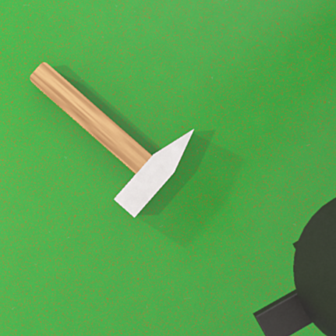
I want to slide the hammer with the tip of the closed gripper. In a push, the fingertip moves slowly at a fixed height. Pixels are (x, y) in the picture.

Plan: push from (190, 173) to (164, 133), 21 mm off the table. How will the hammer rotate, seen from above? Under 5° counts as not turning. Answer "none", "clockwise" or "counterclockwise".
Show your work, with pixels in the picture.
In the picture, it goes mostly up.
The center of mass is at (146, 171).
The push's line passes right of the center of mass.
Pushing up, right of the center of mass, turns it counterclockwise.
Answer: counterclockwise
